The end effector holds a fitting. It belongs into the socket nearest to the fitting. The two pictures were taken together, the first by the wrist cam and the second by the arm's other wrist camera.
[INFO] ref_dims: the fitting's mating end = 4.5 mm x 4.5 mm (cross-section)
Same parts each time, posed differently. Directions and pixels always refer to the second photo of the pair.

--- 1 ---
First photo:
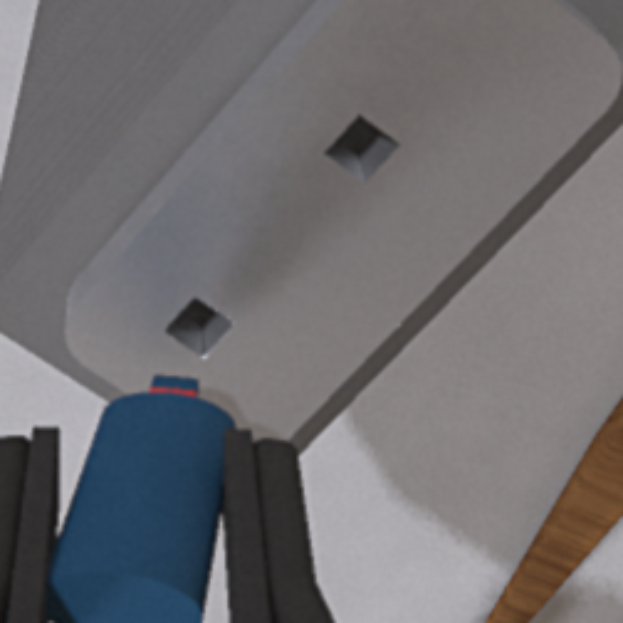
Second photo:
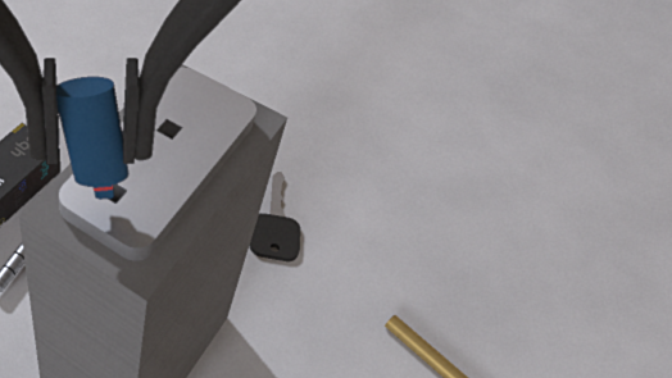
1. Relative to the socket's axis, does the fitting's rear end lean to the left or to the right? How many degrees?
Left, 9°

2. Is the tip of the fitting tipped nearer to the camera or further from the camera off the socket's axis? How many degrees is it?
Nearer, 6°

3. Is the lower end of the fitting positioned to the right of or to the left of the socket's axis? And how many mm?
Left, 2.0 mm

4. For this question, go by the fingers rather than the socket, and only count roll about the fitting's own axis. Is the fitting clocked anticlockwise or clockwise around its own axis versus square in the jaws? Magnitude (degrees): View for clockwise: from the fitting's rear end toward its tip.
0°

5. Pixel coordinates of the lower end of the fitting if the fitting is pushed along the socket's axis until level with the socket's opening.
(105, 205)

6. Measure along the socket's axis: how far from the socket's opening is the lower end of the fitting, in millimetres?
4.6 mm

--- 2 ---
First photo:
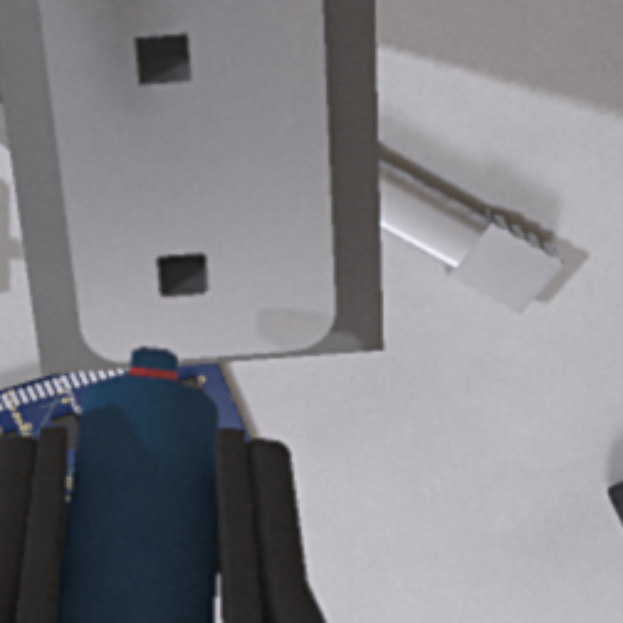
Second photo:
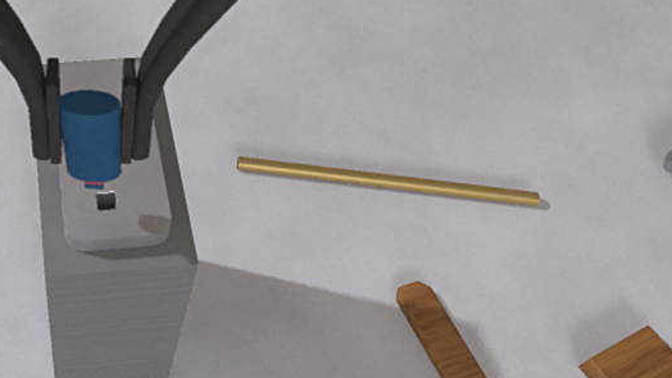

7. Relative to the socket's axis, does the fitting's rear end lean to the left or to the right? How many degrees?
Left, 3°

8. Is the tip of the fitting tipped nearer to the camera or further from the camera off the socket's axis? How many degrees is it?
Further, 3°

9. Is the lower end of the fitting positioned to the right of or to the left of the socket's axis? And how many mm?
Left, 3.1 mm

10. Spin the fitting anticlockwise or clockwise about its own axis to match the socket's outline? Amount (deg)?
Anticlockwise, 11°

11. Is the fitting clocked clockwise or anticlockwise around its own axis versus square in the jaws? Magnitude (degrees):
Clockwise, 5°

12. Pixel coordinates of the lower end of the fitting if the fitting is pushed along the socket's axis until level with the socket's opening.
(94, 207)

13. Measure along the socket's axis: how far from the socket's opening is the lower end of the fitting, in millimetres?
11.4 mm
